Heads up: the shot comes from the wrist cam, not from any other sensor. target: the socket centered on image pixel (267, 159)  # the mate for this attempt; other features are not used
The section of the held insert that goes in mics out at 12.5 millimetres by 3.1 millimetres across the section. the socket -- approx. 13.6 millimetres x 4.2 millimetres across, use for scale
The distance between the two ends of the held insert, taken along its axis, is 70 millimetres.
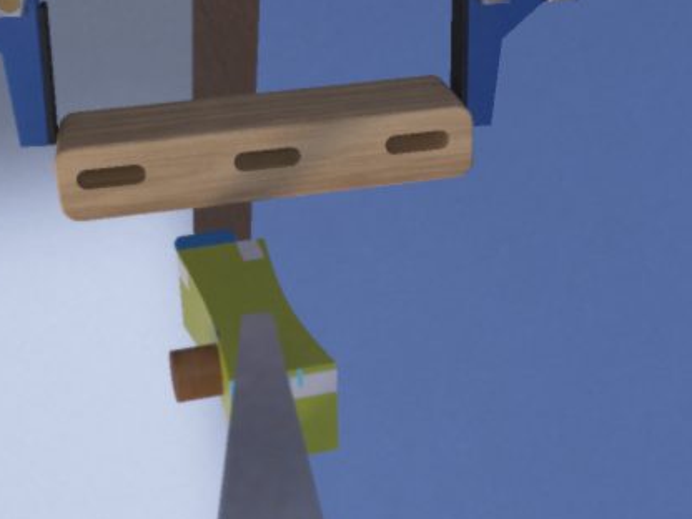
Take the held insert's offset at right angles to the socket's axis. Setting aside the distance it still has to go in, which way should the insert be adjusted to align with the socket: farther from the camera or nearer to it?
Nearer

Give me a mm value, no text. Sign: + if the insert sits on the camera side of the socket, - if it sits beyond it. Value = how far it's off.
-13.2

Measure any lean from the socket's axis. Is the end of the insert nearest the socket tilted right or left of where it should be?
left

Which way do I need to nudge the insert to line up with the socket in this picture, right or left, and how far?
Right, 16.4 mm

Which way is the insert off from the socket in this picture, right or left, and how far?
Left, 16.4 mm

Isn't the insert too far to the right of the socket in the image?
No
